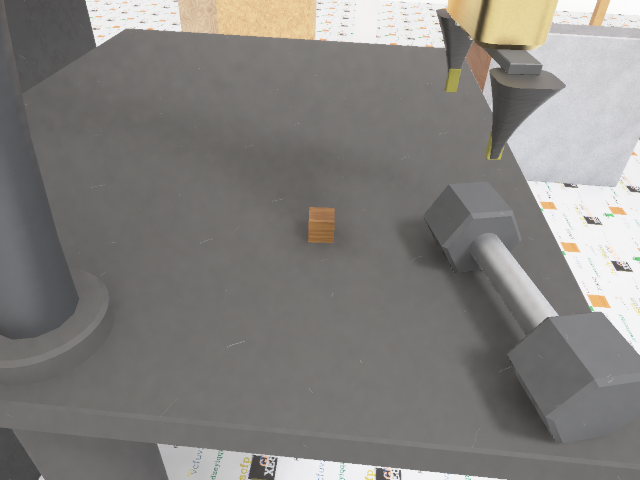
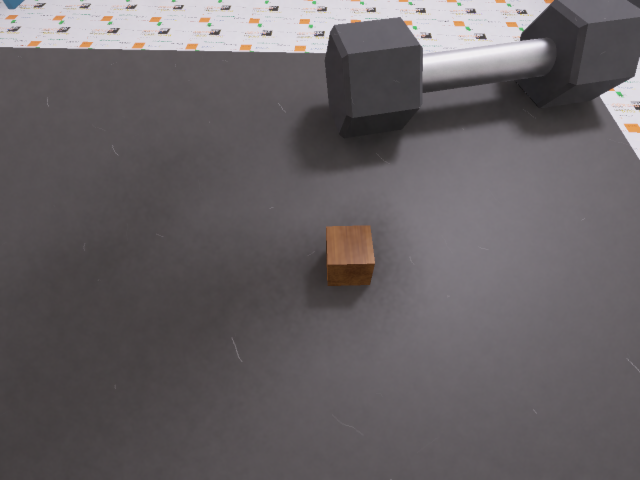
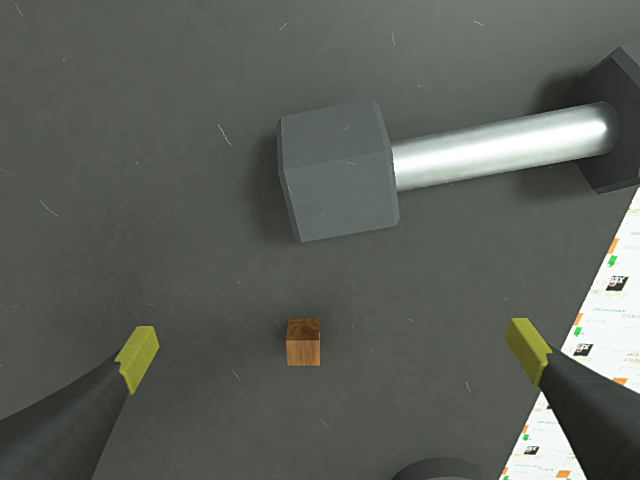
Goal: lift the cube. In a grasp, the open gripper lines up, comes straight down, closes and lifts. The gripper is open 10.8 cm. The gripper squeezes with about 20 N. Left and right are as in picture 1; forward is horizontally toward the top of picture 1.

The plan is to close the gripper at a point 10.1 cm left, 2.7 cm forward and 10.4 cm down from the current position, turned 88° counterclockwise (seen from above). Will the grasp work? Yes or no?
Yes
